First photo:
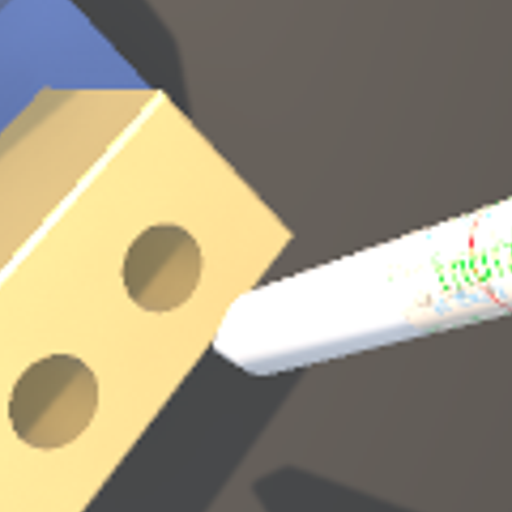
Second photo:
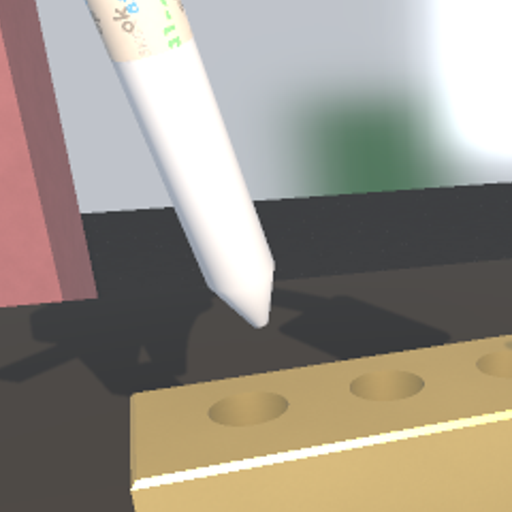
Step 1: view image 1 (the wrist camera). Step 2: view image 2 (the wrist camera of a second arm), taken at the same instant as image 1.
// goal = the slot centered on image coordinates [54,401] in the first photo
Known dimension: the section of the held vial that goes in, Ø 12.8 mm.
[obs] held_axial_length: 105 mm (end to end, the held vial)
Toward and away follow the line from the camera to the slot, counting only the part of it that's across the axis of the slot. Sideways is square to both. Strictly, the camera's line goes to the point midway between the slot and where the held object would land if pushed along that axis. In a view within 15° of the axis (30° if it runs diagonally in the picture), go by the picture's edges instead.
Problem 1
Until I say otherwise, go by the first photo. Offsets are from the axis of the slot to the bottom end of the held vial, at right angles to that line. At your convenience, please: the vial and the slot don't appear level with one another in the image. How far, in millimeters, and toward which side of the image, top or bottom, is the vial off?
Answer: Toward the top, 18 mm
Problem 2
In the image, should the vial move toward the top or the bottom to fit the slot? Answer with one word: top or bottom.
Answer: bottom
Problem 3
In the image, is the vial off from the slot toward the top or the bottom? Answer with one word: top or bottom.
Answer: top
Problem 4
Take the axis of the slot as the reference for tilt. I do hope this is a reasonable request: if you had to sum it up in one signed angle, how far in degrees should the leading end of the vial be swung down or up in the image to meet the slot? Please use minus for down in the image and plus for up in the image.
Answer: +16.6°
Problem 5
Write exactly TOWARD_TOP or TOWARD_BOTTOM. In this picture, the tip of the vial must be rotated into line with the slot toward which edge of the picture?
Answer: TOWARD_TOP
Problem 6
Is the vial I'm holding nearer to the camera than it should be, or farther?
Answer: It's farther than it should be.
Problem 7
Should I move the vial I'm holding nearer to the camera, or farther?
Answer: I should move it nearer.
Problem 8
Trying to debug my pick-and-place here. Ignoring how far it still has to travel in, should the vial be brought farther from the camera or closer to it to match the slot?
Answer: Closer
